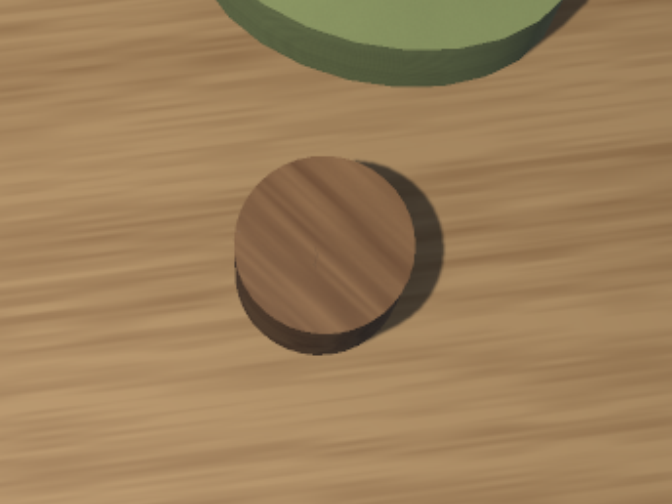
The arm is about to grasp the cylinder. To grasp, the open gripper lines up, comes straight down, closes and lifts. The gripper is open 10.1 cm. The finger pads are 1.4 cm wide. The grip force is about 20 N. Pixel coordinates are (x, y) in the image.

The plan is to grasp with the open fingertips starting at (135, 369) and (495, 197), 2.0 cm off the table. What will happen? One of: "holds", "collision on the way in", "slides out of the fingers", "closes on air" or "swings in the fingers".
holds
